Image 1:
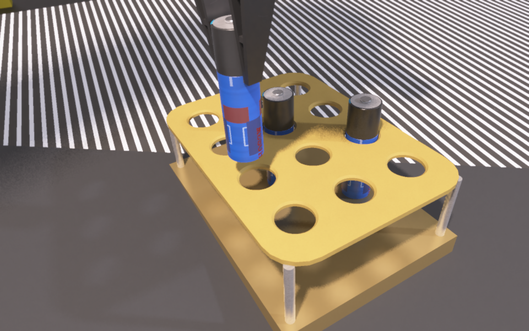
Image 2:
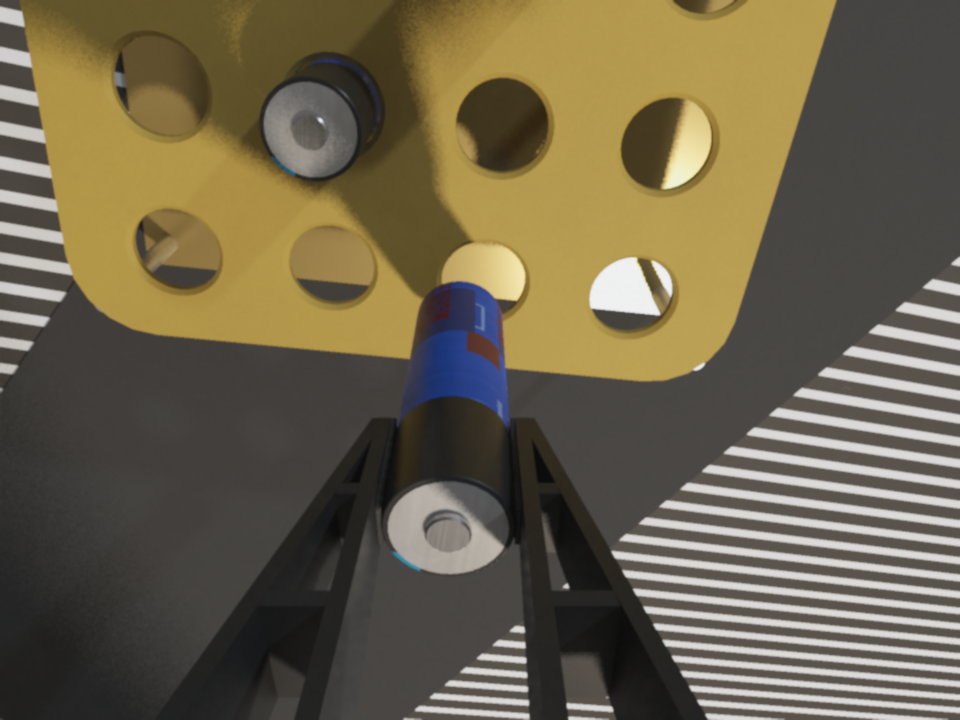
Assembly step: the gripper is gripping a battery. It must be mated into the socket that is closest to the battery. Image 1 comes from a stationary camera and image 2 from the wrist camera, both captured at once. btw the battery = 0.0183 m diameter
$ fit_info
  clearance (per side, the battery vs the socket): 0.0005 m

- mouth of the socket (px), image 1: x=257, y=176
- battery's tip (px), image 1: x=245, y=152
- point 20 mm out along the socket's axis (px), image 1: x=254, y=144
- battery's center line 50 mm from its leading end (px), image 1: x=236, y=56
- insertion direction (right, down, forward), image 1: [0.05, 0.78, 0.62]
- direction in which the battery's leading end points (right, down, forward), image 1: [0.05, 0.78, 0.62]
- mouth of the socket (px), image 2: x=483, y=283
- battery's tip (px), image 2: x=459, y=319
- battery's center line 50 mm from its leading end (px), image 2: x=452, y=462
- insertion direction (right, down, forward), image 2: [0.00, -0.49, 0.87]
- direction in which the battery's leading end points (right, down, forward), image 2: [0.00, -0.49, 0.87]
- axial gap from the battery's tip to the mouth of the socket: 13.9 mm
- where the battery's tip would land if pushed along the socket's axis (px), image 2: x=461, y=293
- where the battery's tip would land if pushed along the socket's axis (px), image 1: x=248, y=173

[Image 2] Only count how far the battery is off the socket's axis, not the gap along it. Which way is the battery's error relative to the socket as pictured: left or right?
Left

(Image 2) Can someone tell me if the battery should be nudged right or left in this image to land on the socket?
It should be nudged right.

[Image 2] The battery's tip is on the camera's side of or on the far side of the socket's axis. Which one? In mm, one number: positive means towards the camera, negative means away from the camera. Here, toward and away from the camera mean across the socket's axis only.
-2.6
